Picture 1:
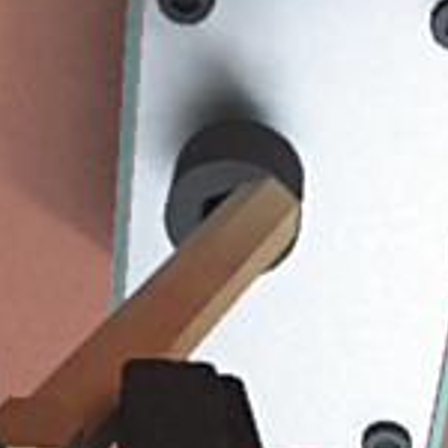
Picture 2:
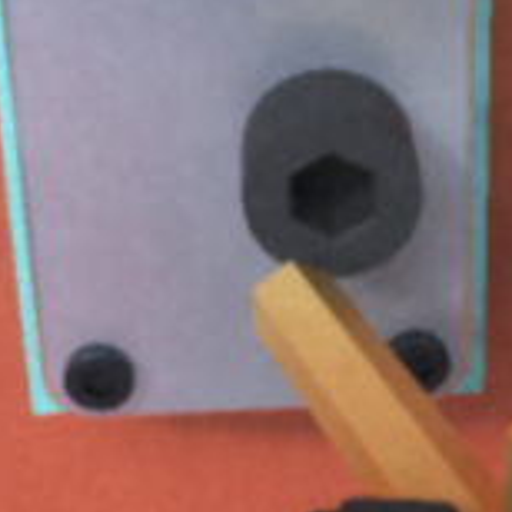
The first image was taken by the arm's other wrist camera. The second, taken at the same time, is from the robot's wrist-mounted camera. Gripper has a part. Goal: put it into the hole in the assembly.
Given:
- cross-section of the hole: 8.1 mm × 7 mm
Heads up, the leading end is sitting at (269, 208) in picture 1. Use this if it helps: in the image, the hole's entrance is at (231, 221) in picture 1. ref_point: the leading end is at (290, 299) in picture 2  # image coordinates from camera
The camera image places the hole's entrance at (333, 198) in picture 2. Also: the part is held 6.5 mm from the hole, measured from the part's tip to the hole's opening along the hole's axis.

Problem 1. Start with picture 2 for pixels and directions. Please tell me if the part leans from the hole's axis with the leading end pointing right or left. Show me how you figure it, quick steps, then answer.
Leading end at (290, 299)
20 mm back along its center line: (381, 422)
If it were straight, that would be at (296, 429)
The difference has a component of 85.4 px right
At about 13.52 px/mm, that's 85.4 / 13.52 = 6.3 mm
Its rear end leans asin(6.3 / 20) = 18° that way, so its leading end points left
=> left
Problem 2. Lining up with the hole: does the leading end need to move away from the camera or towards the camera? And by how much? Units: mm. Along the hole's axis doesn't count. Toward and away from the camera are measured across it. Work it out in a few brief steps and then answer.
Picture 2: leading end at (290, 299), hole at (333, 198)
Picture 1: leading end at (269, 208), hole at (231, 221)
Let g be the gap along the axis, d the offset away from picture 2's camera, and s the offset to the right in picture 2
s ≈ -4.2 mm
In picture 2 it looks 8.0 mm out along the axis: 0.44 g + 0.9 d + 0.03 s = 8.0
In picture 1 it looks -2.1 mm out along the axis: 0.5 g - 0.86 d + 0.09 s = -2.1
Solving: g = 6.6 mm, d = 5.8 mm
=> towards, 5.8 mm
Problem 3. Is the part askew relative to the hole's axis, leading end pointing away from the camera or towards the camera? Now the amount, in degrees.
towards, 2°
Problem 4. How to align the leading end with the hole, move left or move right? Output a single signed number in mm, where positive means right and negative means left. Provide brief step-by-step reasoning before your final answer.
Leading end at (290, 299), hole at (333, 198)
Gap along the axis ≈ 6.5 mm
Pushed straight in, it lands at (288, 262)
Its miss has a component of 49.7 px left
Scale that way ≈ 11.77 px/mm
Offset = 49.7 / 11.77 = 4.2 mm
=> 4.2
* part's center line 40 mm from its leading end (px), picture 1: (90, 400)
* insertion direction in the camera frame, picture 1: [0.19, -0.47, 0.86]
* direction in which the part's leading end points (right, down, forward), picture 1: [0.49, -0.39, 0.78]
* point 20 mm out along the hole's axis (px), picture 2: (345, 314)
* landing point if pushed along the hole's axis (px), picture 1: (273, 179)
